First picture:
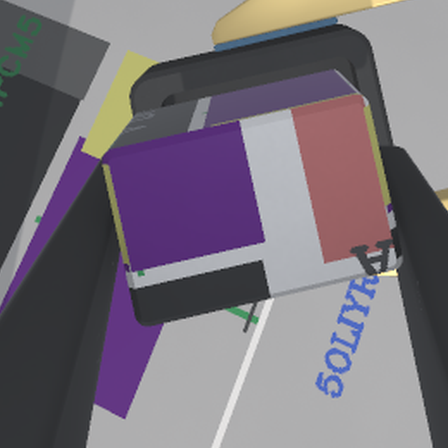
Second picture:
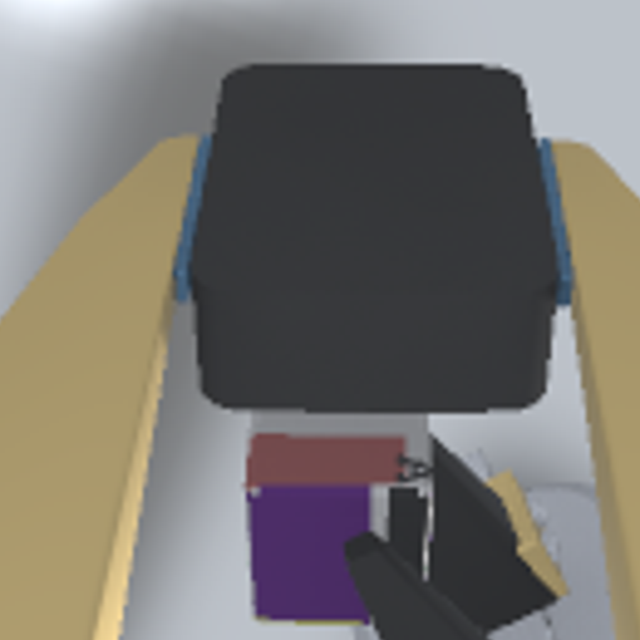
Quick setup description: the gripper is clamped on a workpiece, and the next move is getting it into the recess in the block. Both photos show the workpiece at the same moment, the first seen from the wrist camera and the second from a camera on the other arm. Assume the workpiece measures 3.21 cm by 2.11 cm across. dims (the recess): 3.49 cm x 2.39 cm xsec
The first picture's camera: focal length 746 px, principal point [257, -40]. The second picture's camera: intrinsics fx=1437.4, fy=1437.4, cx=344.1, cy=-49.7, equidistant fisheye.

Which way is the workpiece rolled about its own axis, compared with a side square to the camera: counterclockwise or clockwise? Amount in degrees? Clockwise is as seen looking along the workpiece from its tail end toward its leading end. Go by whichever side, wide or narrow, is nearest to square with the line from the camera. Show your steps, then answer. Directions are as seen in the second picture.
Across its leading end, its midline runs from [259, 395] to [420, 396]
Square to the camera, that would run from [259, 396] to [420, 395]
So it's rolled about 1° counterclockwise
=> 1° counterclockwise
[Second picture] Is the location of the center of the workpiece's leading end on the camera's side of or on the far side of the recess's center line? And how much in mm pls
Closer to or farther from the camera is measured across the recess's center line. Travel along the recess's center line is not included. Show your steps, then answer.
The second picture: leading end at [340, 396], recess at [361, 288]
The first picture: leading end at [250, 159], recess at [269, 142]
Let g be the gap along the axis, d the offset away from the second picture's camera, and s the offset to the right in the second picture
s ≈ -2.4 mm
In the second picture it looks 13.1 mm out along the axis: 0.79 g - 0.61 d - 0.01 s = 13.1
In the first picture it looks -3.2 mm across the axis (right is positive): -1.0 d + 0.05 s = -3.2
Solving: g = 18.9 mm, d = 3.1 mm
=> 3.1 mm to the far side
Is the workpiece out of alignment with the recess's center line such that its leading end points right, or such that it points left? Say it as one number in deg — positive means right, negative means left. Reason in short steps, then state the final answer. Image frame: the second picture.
Leading end at [340, 396]
20 mm back along its center line: [340, 509]
If it were straight, that would be at [340, 509]
The difference has a component of 0.0 px left
At about 7.8 px/mm, that's 0.0 / 7.8 = 0.0 mm
Its tail end leans asin(0.0 / 20) = 0° that way
=> 0
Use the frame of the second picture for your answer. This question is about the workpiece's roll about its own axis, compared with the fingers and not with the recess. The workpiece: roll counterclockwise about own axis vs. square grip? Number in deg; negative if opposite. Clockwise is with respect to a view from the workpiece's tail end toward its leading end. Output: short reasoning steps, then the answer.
Across its leading end, its midline runs from [259, 395] to [420, 396]
Square in the fingers, that would run from [260, 405] to [418, 386]
So it's rolled about 11° counterclockwise
=> 11
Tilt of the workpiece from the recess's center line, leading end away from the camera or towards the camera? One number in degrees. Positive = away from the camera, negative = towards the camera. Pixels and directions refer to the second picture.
0
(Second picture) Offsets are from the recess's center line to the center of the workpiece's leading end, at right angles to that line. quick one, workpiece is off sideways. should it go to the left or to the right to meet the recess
to the right
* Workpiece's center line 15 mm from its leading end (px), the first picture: [251, 187]
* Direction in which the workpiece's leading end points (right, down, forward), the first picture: [-0.02, 0.02, 1.00]
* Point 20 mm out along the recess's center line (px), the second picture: [360, 420]
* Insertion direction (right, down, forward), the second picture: [0.00, -0.91, -0.41]
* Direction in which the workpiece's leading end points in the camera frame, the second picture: [0.00, -0.91, -0.41]
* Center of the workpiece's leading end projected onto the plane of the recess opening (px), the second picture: [339, 271]
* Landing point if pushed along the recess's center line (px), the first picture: [249, 132]
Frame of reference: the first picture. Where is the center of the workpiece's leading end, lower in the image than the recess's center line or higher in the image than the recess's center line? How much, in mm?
1.7 mm higher
